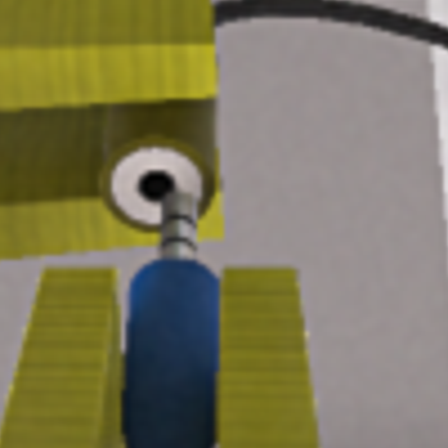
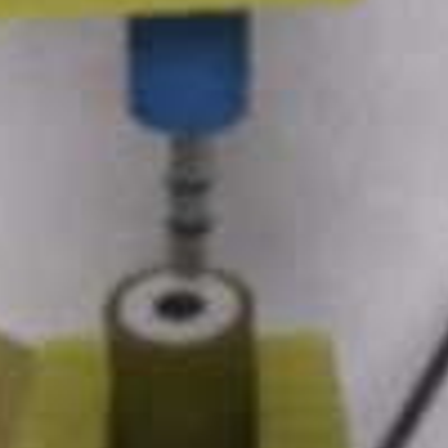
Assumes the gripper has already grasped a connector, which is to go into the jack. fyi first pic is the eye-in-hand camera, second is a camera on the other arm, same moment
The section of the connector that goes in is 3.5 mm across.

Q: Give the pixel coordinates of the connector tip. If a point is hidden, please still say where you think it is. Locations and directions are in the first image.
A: [179, 202]

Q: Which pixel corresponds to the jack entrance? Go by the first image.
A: [157, 186]

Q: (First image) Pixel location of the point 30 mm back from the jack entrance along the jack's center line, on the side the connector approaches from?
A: [141, 386]

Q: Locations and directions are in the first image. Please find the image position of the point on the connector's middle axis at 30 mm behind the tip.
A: [170, 416]

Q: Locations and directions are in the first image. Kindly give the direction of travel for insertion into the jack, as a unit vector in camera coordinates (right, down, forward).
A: [0.02, -0.65, 0.76]

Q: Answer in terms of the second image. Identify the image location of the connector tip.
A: [189, 270]

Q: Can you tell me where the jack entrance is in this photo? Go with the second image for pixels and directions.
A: [179, 306]

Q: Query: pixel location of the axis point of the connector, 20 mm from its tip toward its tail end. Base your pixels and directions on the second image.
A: [188, 30]

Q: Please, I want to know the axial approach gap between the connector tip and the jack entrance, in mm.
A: 2 mm

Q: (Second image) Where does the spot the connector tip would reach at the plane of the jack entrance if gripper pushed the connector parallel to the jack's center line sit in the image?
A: [190, 289]

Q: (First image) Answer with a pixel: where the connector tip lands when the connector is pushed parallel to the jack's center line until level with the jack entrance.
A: [179, 192]

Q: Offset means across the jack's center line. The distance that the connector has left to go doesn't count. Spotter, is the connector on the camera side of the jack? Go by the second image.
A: No

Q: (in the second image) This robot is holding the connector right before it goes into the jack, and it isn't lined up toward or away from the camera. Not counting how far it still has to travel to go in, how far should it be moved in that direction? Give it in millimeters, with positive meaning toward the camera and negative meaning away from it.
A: +2 mm

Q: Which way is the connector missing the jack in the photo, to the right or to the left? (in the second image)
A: It's missing it to the right.

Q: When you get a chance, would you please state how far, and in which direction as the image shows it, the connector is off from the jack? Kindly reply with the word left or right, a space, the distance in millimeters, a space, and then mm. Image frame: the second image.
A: right 1 mm
